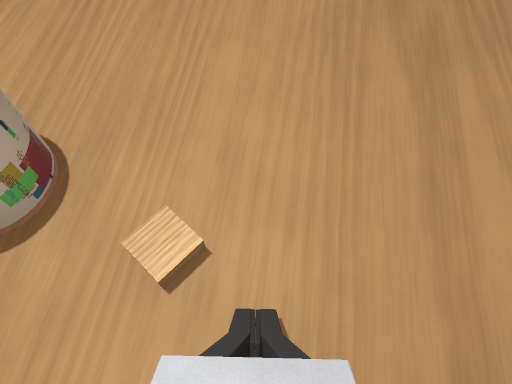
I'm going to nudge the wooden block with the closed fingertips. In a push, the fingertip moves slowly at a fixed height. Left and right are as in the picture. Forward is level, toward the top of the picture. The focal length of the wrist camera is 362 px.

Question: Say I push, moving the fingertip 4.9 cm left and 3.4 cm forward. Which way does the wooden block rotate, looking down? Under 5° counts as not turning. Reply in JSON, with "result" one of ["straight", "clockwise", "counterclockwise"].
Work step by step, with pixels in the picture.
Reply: The push goes from (255, 324) to (163, 257).
In the picture, it goes mostly left.
The center of mass is at (165, 246).
The push's line passes below the center of mass.
Pushing left, below the center of mass, turns it clockwise.
Answer: {"result": "clockwise"}

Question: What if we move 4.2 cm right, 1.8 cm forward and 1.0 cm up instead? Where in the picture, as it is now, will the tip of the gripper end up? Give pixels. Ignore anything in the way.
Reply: (342, 282)
